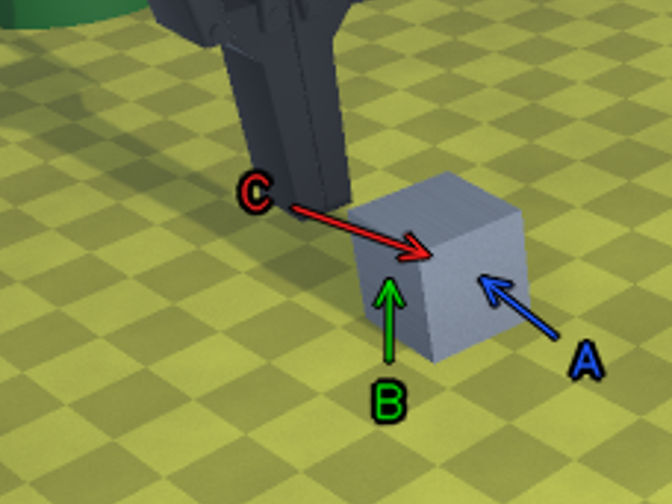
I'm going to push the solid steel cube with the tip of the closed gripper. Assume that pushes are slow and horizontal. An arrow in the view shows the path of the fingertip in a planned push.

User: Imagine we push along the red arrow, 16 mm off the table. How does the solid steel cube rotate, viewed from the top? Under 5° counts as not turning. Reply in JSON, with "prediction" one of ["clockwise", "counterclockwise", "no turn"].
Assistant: {"prediction": "no turn"}
